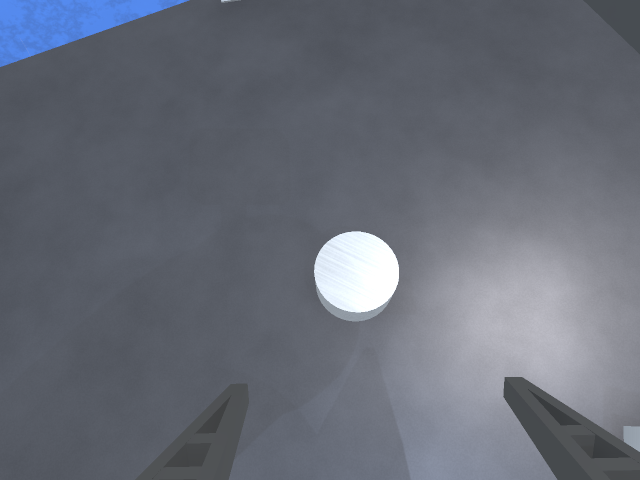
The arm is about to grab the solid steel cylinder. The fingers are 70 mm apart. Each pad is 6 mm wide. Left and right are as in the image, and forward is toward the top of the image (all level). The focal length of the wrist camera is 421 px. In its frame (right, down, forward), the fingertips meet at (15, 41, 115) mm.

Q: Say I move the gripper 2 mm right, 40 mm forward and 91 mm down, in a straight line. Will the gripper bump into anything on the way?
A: No
